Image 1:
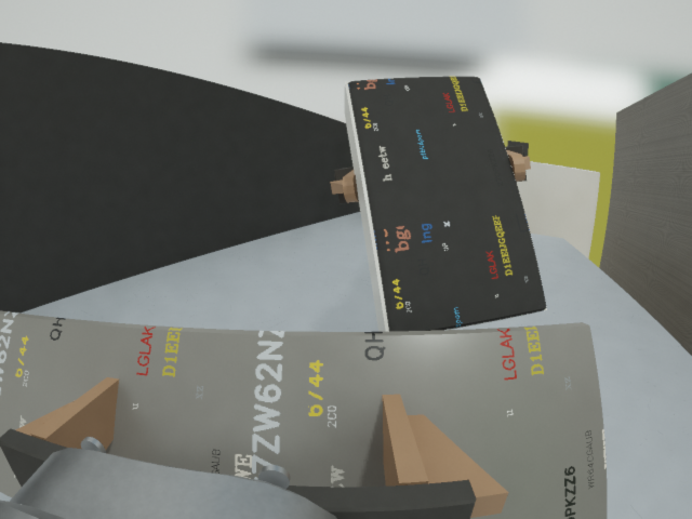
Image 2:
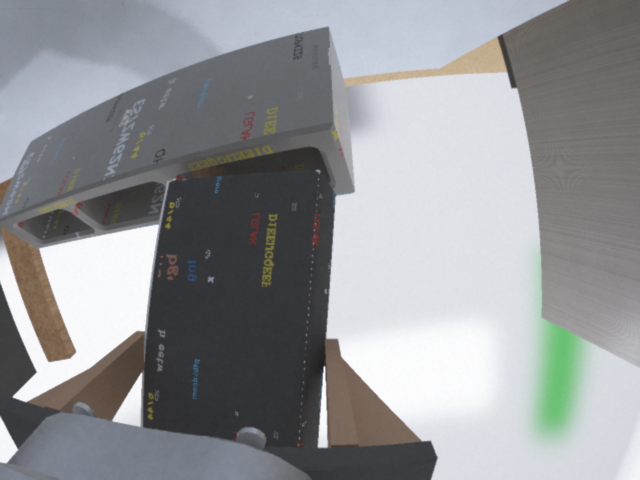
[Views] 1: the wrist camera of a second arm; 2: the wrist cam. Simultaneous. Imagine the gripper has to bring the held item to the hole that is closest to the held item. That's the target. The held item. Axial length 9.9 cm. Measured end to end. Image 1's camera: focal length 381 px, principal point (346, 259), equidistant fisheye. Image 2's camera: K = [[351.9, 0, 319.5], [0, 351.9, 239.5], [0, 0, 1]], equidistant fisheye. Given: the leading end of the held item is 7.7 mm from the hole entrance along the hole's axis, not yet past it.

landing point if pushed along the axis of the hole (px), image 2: (251, 169)
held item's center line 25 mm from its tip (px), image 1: (452, 258)
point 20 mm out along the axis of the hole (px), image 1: (456, 286)
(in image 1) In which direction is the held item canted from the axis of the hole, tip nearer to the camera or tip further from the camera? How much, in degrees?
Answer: 14° further
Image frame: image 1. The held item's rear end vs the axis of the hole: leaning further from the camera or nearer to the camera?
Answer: nearer
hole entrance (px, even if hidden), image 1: (462, 343)
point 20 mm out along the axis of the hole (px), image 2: (244, 228)
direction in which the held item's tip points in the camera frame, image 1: [0.13, 0.96, -0.23]
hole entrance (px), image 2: (250, 182)
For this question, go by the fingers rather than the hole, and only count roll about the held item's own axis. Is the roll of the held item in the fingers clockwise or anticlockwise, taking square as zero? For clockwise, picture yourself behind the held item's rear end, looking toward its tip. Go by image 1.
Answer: anticlockwise
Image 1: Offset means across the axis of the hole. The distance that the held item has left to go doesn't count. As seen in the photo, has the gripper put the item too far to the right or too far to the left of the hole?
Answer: It has put it too far to the right.
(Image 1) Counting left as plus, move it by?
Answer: 1.4 mm
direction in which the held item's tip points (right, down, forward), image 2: [0.07, -0.97, 0.23]
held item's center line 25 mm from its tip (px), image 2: (240, 256)
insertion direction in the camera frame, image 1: [0.00, 0.90, -0.44]
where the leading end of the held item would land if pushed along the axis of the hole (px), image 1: (466, 348)
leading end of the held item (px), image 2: (249, 186)
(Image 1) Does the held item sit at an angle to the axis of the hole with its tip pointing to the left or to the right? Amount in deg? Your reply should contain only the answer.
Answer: 3° right
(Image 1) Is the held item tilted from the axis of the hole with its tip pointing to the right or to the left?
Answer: right
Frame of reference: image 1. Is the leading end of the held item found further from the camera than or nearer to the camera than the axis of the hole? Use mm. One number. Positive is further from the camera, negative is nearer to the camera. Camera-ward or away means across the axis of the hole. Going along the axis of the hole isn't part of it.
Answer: 8.4
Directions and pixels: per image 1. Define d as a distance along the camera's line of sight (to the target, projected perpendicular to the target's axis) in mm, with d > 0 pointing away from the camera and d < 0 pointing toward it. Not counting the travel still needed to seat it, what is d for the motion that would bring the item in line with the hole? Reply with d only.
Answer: -8.4
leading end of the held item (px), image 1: (464, 326)
